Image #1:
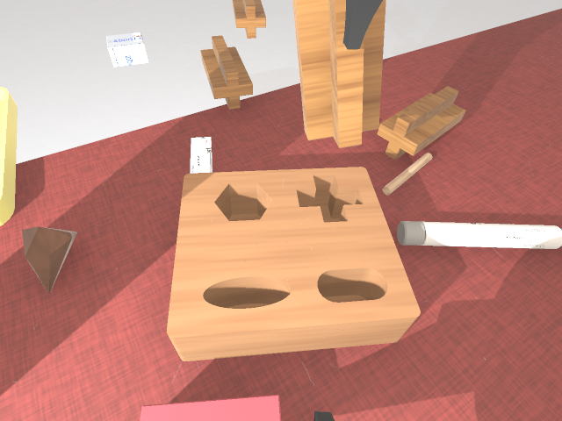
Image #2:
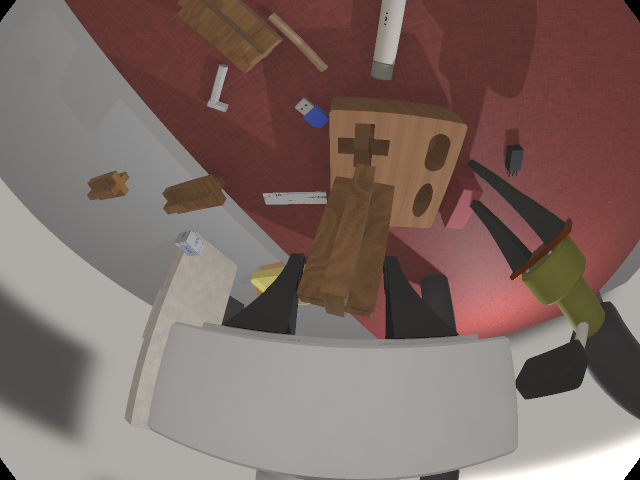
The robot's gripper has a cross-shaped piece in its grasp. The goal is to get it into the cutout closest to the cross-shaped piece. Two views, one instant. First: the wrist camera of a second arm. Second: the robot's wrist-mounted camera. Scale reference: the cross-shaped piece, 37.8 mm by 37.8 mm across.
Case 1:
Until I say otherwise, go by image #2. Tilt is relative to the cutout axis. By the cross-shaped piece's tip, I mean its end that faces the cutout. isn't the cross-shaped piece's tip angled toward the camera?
yes
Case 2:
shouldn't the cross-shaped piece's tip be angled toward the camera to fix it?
no
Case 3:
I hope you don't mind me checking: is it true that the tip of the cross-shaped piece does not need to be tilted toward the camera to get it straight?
Yes
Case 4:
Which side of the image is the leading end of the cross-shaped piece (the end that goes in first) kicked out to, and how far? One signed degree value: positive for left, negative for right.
-12°
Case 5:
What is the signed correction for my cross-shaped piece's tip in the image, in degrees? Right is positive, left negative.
-12°
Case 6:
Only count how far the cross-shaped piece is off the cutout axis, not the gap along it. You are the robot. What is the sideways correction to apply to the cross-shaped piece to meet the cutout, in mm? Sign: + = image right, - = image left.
+2.0 mm
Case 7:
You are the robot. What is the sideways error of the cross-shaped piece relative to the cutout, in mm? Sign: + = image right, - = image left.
-2.0 mm
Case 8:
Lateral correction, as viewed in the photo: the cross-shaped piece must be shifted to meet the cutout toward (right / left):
Right
